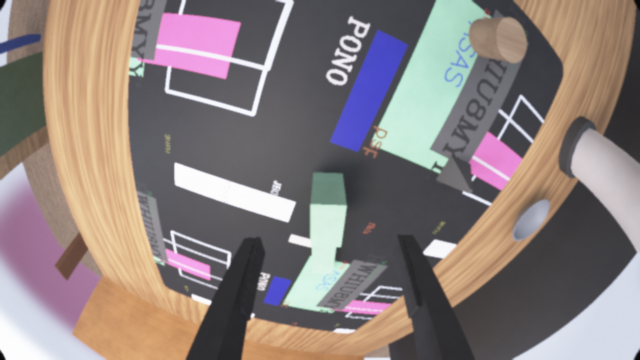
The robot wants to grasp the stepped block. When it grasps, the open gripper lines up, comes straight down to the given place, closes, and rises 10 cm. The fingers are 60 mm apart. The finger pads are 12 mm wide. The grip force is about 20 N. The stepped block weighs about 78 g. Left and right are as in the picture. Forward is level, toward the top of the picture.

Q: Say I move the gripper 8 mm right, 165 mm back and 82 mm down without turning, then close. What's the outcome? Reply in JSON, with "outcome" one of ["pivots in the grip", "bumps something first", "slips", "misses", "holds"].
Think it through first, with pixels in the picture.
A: Open fingertips: (306, 281) and (355, 280)
Their height above the table: 25 mm
Way in: clear.
Between the pads: nothing. They close 13 mm short of it.
Answer: {"outcome": "misses"}
